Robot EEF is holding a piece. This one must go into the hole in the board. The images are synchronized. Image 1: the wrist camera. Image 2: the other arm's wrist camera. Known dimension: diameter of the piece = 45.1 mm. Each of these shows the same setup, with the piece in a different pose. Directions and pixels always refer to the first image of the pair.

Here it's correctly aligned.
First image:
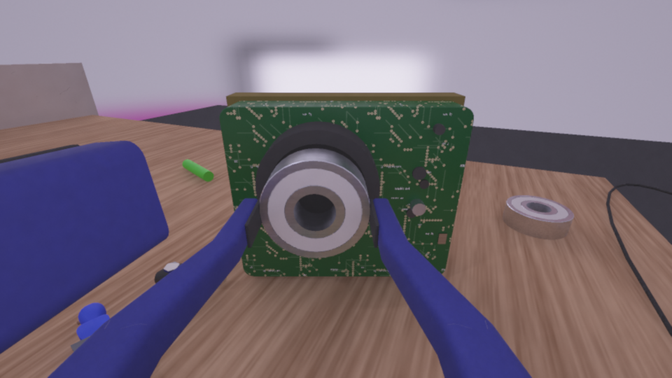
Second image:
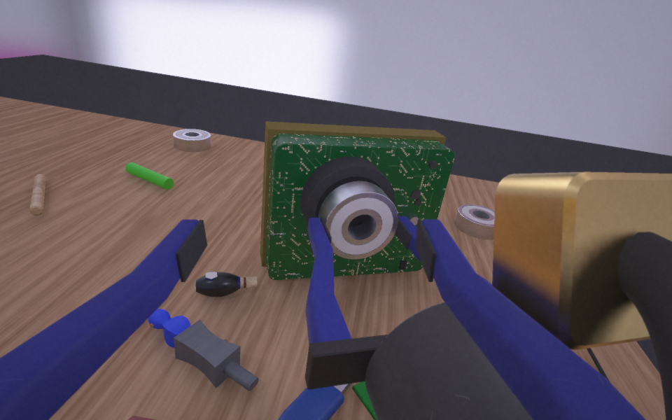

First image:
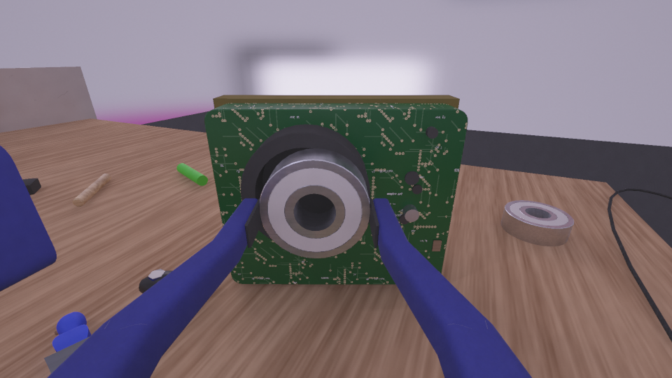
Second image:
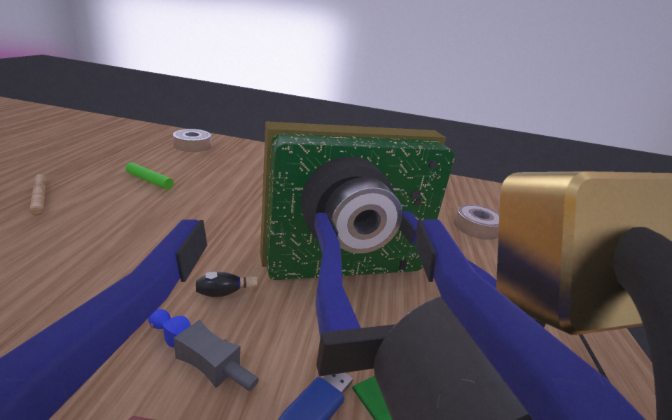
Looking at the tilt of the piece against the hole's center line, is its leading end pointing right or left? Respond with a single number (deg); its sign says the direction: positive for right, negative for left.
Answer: 0

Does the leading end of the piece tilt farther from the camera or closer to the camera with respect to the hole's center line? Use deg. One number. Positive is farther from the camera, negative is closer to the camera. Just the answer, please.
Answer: 0

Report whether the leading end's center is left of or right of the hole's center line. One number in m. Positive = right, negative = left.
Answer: 0.0052

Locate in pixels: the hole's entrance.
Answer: [305, 196]

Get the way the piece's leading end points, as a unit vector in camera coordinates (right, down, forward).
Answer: [0.00, -0.40, 0.92]

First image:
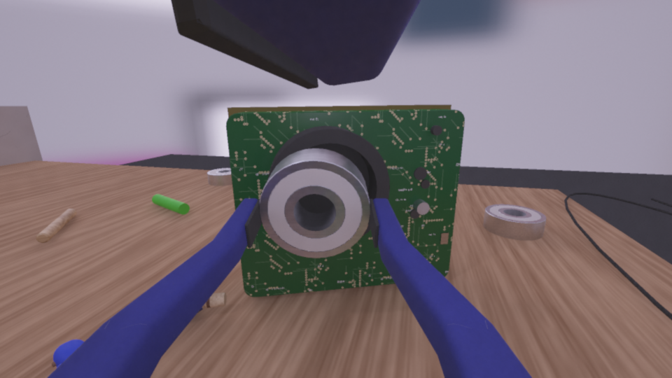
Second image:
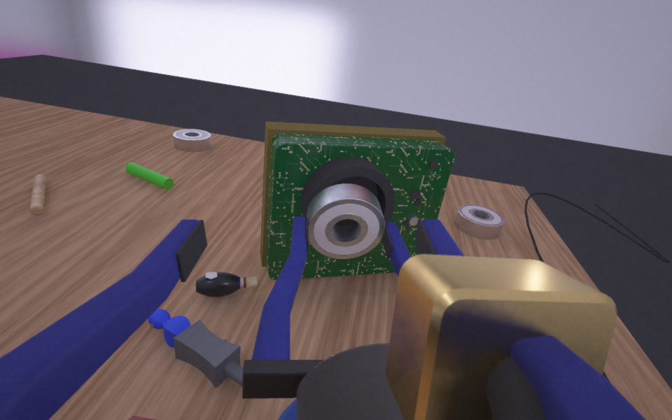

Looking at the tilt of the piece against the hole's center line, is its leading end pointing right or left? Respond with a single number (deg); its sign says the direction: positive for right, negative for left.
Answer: 11

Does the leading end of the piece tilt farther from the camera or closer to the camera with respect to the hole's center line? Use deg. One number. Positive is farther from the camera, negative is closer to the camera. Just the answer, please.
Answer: -5

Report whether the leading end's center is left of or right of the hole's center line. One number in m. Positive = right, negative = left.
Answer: -0.0064

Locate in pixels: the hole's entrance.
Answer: [330, 191]

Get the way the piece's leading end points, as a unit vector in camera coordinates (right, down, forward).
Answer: [0.00, -0.41, 0.91]

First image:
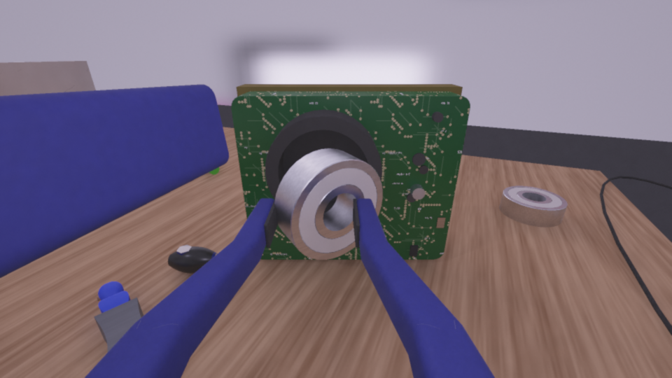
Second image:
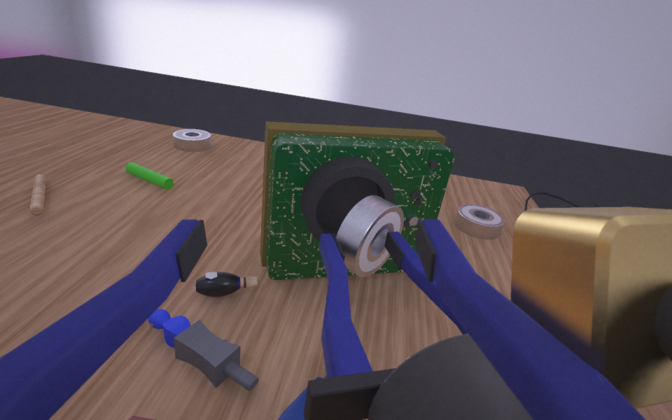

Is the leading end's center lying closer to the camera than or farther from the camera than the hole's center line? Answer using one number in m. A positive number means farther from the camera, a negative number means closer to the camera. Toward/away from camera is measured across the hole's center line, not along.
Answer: 0.0031

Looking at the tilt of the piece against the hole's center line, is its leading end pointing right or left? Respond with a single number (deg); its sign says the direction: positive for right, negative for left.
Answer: -33

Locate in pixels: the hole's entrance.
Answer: [323, 174]

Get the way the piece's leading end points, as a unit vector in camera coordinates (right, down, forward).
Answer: [-0.55, -0.38, 0.74]

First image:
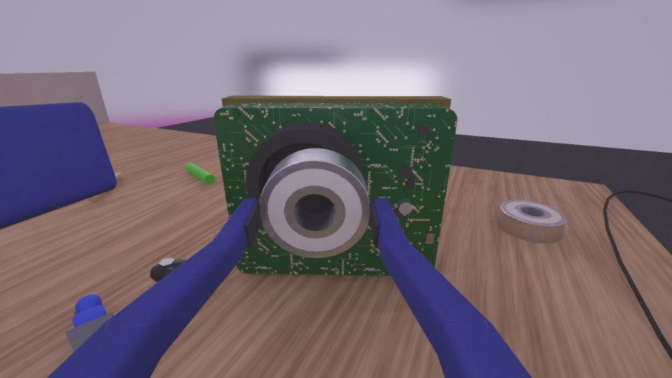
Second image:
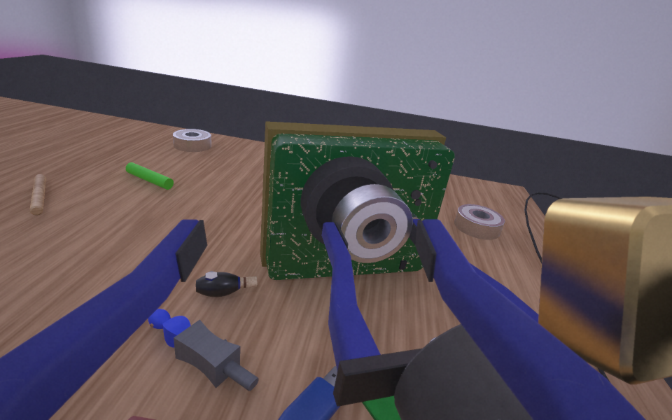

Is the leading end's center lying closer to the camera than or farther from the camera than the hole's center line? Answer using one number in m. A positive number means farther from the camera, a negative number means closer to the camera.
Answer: -0.0024

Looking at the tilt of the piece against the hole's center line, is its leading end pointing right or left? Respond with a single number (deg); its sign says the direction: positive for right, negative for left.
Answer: -2

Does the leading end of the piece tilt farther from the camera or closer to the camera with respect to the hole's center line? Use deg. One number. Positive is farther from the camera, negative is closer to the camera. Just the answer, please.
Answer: -1

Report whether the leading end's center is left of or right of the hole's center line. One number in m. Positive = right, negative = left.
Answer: 0.0063

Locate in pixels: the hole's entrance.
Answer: [305, 188]

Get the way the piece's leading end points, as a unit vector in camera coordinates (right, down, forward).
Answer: [0.00, -0.41, 0.91]

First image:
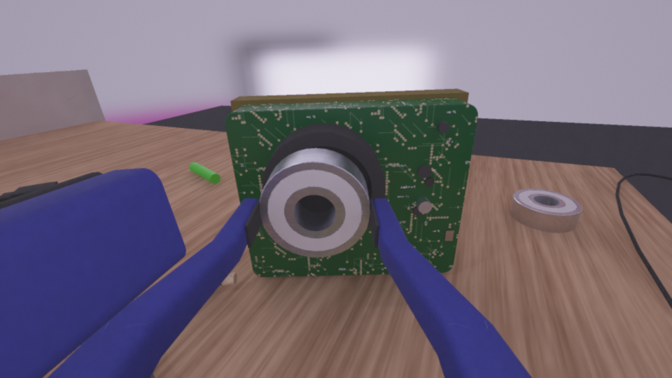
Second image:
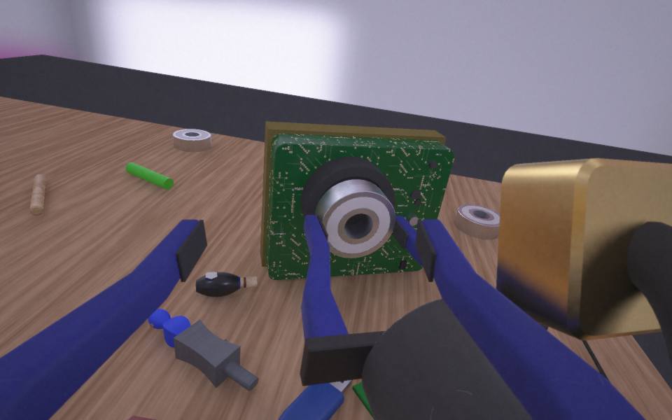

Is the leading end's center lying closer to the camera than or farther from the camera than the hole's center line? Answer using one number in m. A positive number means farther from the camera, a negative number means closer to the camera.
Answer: -0.0013

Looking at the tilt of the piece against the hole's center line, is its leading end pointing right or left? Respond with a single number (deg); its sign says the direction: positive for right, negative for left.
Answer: 0

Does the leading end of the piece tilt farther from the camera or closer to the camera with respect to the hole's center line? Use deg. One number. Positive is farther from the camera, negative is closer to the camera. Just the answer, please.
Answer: -1

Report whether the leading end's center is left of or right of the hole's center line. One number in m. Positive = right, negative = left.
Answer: -0.0028

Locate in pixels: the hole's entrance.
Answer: [323, 192]

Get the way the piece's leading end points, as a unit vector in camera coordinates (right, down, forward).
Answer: [0.01, -0.45, 0.90]
